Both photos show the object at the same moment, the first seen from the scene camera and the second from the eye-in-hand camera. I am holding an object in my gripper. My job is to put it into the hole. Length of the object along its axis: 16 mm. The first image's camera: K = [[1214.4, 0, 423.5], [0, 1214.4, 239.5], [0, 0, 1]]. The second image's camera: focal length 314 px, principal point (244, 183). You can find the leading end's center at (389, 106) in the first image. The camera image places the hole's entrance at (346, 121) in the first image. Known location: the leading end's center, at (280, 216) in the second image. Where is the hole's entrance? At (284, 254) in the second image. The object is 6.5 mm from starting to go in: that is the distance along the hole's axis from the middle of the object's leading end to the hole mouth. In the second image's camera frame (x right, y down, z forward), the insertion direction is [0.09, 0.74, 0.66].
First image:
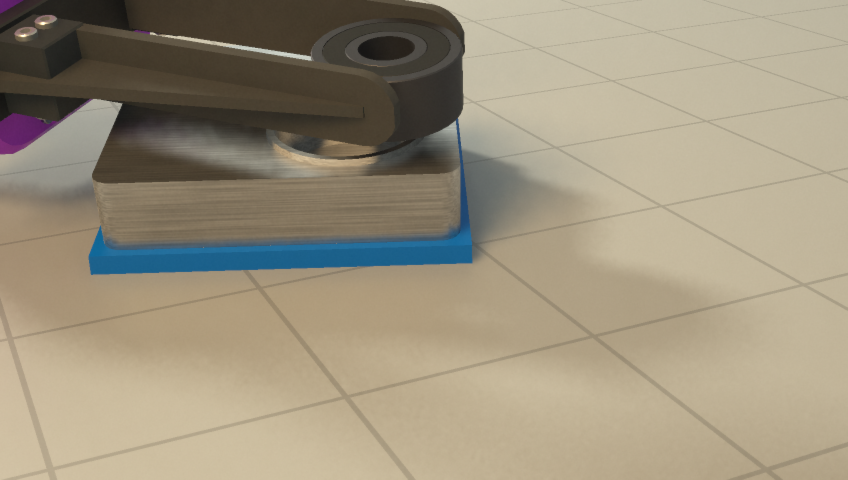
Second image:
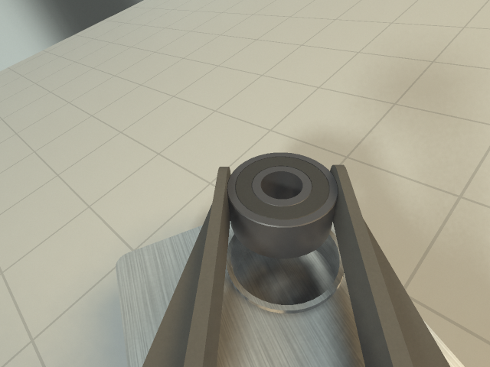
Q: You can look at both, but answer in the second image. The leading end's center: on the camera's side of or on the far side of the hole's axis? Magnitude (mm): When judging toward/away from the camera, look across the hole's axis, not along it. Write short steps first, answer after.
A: The second image: leading end at (280, 216), hole at (284, 254)
The first image: leading end at (389, 106), hole at (346, 121)
Let g be the gap along the axis, d the offset away from the second image's camera, and s the offset to the right in the second image
s ≈ -1.1 mm
In the second image it looks 14.0 mm out along the axis: 0.58 g + 0.81 d + 0.01 s = 14.0
In the first image it looks 3.4 mm out along the axis: 0.9 g - 0.22 d - 0.38 s = 3.4
Solving: g = 6.4 mm, d = 12.7 mm
So: 12.7 mm to the far side
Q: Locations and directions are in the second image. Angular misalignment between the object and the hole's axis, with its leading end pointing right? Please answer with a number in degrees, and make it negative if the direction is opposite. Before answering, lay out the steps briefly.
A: Leading end at (280, 216)
10 mm back along its center line: (281, 197)
If it were straight, that would be at (280, 197)
The difference has a component of 1.1 px right
At about 2.79 px/mm, that's 1.1 / 2.79 = 0.4 mm
Its tail end leans asin(0.4 / 10) = 2° that way, so its leading end points left
So: -2
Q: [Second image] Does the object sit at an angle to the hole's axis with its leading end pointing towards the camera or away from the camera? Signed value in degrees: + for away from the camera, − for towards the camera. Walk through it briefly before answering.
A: If it were straight, the object would be seen about 42° from end-on
It's seen about 42° from end-on
Its tail end leans 42 - 42 = 0°
So: 0
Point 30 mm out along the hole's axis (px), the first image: (340, 15)
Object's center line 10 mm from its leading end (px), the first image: (387, 71)
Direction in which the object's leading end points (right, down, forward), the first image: [0.04, 0.83, 0.56]
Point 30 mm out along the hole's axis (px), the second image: (283, 195)
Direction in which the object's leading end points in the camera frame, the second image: [0.05, 0.74, 0.67]
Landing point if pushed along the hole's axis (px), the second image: (280, 227)
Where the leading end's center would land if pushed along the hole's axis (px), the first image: (390, 128)
